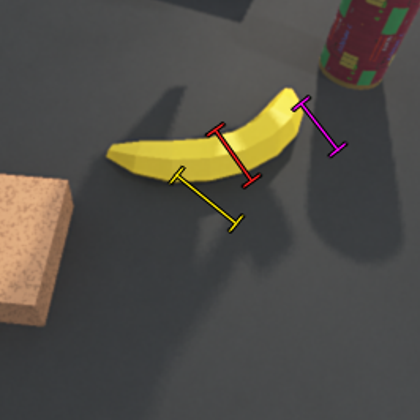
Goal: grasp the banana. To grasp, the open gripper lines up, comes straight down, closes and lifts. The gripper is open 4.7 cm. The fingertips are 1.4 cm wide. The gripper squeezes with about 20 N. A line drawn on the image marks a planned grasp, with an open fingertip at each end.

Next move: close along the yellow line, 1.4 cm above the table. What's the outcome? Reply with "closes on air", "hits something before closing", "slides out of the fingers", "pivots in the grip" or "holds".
hits something before closing
